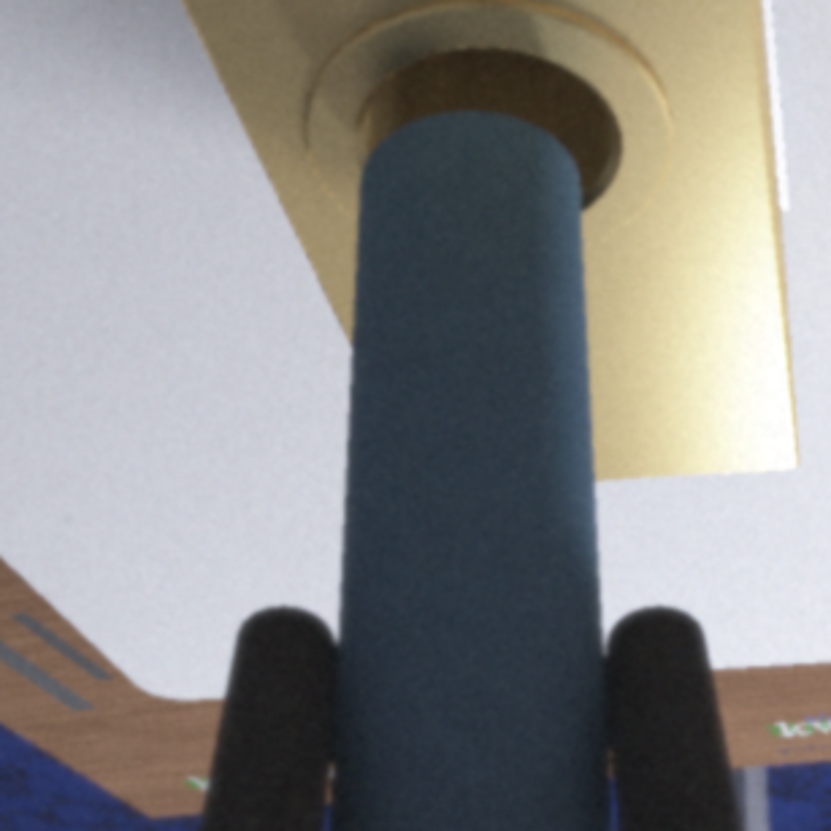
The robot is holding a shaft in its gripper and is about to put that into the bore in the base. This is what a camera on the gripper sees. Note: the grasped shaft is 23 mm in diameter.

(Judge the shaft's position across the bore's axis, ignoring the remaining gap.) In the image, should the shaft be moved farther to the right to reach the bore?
Yes

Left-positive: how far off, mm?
1.6 mm

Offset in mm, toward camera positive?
-0.9 mm

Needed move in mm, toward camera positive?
0.9 mm

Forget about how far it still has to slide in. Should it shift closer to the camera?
Yes

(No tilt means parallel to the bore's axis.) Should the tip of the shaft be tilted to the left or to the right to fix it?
The tip should be tilted to the right.

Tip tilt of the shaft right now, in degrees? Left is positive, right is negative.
+3°
